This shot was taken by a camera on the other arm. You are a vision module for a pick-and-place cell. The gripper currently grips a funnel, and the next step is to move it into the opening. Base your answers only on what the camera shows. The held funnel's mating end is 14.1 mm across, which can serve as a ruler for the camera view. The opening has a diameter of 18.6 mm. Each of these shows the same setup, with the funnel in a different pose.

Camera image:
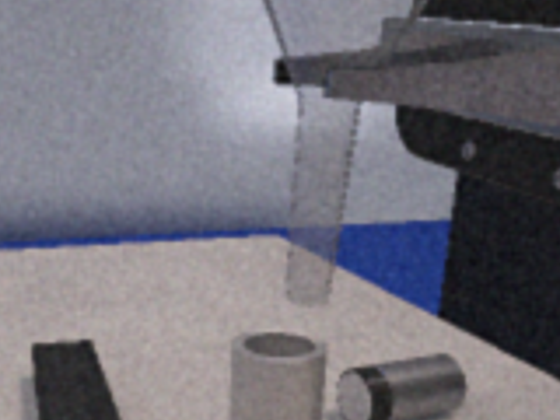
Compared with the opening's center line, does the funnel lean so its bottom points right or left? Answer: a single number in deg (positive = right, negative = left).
-3
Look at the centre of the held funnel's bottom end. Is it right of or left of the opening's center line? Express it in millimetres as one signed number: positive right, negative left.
6
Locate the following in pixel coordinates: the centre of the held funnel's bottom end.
[306, 298]

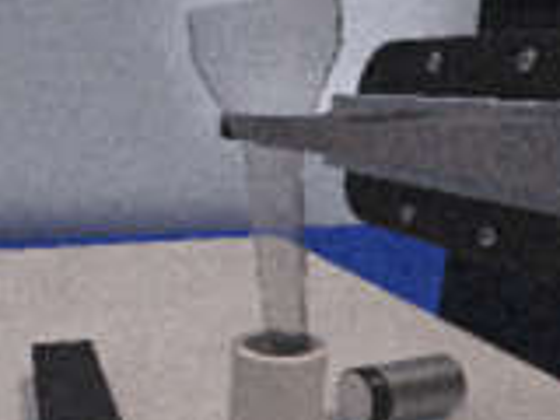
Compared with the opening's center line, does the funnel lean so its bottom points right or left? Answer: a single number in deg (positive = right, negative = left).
7
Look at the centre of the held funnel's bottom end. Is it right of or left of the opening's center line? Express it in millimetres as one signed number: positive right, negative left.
2
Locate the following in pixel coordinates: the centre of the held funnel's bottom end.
[286, 333]

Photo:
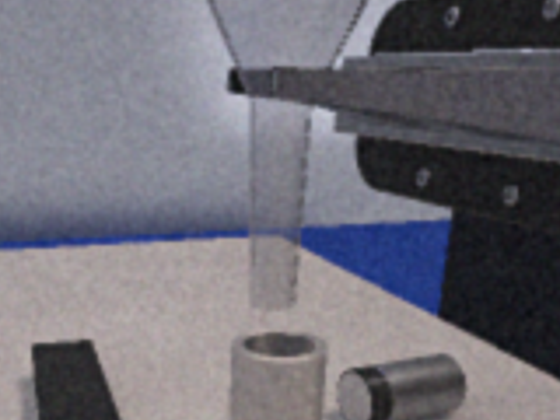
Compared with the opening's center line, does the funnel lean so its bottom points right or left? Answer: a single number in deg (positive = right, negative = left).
0
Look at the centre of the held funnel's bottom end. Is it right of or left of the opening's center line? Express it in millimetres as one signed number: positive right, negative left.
-2
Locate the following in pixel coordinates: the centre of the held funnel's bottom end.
[272, 304]
